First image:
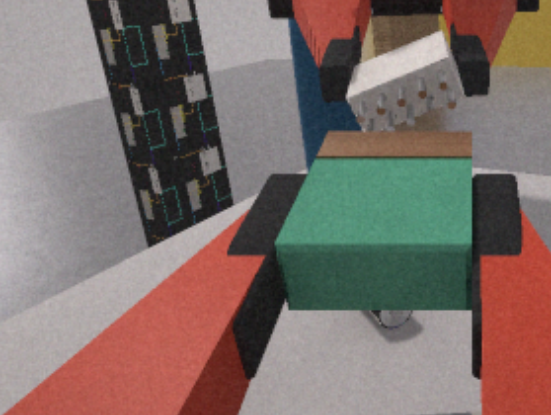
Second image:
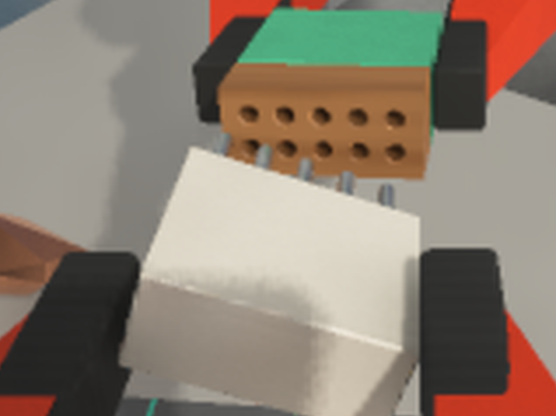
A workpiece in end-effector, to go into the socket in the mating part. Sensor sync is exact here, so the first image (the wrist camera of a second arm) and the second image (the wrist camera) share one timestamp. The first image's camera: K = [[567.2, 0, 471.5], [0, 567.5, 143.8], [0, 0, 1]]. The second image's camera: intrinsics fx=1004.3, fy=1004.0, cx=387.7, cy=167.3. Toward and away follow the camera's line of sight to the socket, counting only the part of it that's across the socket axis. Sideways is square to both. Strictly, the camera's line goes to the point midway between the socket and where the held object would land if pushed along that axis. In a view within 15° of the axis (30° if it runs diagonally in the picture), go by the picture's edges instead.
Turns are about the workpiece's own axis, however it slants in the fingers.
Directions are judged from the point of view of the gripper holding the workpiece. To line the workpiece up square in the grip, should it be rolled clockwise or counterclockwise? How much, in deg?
Counterclockwise, 21°

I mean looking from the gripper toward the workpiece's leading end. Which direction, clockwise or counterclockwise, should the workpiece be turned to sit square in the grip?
Counterclockwise

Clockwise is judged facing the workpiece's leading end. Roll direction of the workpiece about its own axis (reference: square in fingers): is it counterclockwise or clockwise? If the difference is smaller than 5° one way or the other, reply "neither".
Counterclockwise

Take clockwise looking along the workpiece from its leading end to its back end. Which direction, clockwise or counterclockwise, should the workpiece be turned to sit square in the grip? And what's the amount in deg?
Clockwise, 21°
